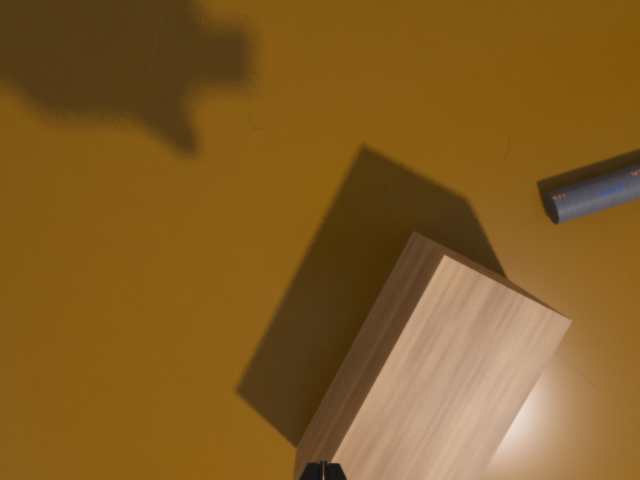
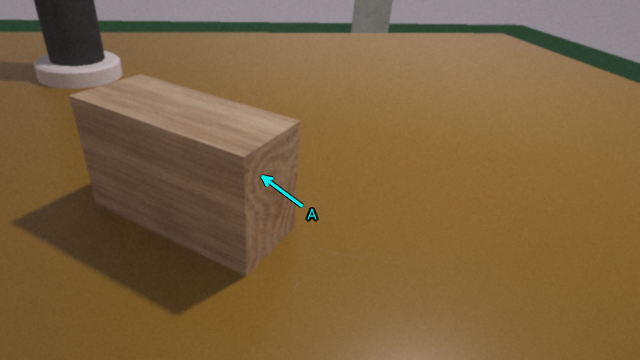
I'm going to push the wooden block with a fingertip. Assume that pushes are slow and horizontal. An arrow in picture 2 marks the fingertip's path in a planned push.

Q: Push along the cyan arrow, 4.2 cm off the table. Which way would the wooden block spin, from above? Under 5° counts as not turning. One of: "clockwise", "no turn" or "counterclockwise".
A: counterclockwise
